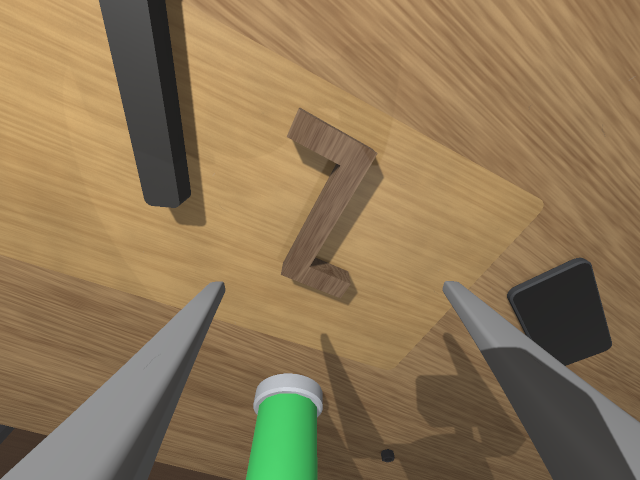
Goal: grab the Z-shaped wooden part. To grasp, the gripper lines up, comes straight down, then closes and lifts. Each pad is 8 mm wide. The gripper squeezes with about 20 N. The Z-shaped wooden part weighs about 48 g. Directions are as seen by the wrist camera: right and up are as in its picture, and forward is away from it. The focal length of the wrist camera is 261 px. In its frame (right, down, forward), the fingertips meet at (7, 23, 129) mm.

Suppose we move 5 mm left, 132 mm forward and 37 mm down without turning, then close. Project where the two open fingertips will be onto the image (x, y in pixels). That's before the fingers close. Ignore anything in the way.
(267, 299) and (376, 299)

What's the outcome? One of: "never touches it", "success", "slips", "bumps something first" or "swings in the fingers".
never touches it
